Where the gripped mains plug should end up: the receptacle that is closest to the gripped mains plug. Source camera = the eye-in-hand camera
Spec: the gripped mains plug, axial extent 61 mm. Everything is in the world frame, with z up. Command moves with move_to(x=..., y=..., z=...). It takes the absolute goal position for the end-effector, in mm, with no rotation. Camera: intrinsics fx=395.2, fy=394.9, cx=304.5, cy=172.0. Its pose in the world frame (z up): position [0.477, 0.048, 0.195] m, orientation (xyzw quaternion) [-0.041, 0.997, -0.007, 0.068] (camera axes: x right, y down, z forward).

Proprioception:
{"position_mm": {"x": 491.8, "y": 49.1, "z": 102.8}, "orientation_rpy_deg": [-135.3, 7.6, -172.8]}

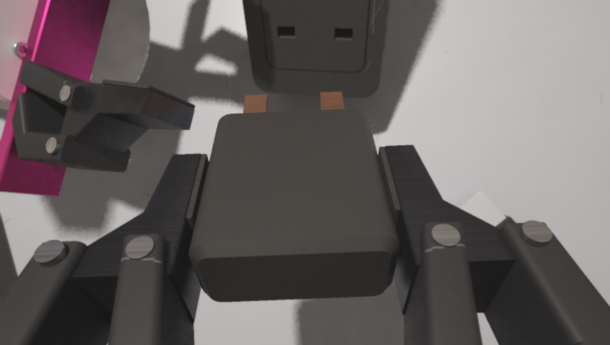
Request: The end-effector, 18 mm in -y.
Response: move_to(x=491.8, y=31.1, z=102.8)

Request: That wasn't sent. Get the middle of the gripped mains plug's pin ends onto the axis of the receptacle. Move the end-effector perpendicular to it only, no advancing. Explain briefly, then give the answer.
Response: Now at {"x": 491.8, "y": 49.1, "z": 102.8}
Move by {"x": 0.0, "y": -0.2, "z": 0.2}
x: 491.8 + 0.0 = 491.8
y: 49.1 - 0.2 = 48.9
z: 102.8 + 0.2 = 103.0
Answer: move_to(x=491.8, y=48.9, z=103.0)
